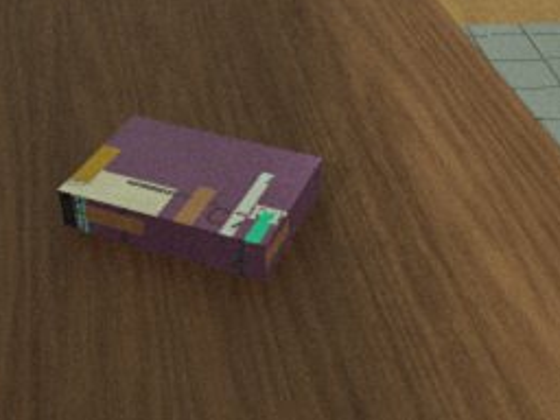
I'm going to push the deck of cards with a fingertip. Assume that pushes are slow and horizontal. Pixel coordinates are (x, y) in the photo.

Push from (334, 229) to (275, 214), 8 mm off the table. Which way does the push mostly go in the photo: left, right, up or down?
left

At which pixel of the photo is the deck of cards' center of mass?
(193, 191)

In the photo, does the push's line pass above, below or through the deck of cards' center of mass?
Through it

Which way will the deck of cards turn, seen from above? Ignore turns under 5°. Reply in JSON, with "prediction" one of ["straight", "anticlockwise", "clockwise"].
{"prediction": "straight"}
